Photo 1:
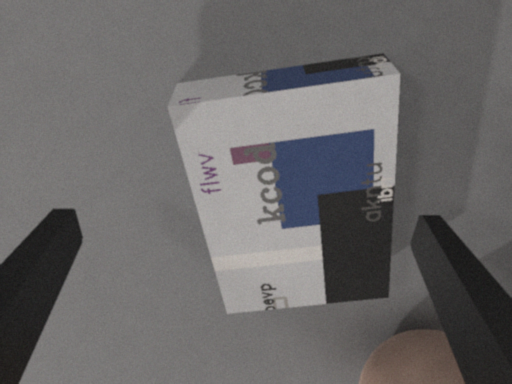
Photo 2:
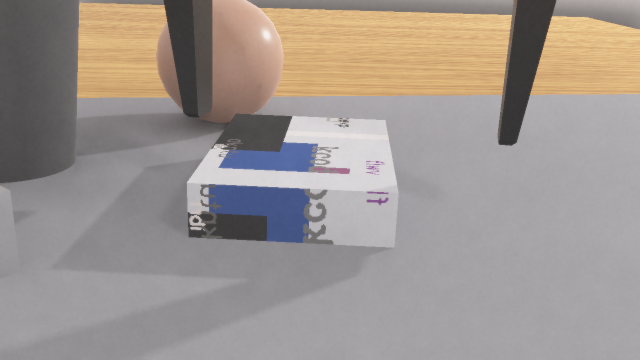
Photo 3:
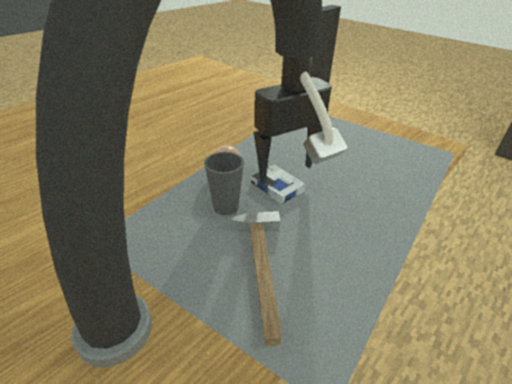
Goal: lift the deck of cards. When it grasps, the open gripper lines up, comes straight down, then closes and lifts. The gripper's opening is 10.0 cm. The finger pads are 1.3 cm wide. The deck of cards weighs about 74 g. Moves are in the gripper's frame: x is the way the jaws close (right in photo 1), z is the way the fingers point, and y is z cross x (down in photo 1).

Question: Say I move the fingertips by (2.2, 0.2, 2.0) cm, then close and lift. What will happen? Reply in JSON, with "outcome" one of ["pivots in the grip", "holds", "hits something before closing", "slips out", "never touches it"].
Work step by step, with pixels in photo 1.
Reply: Open fingertips: (165, 190) and (457, 196)
Their height above the table: 0.6 cm
Way in: clear.
The fingers overlap it by 1.1 cm from their tips.
Width at the pads: 6.4 cm
Once gripped, the pads press on it about 10° from head-on.
Weight: about 74 g
Center of mass: (294, 201), 0.2 cm horizontally from the middle of where it's gripped
The pads can hold that.
Answer: {"outcome": "holds"}
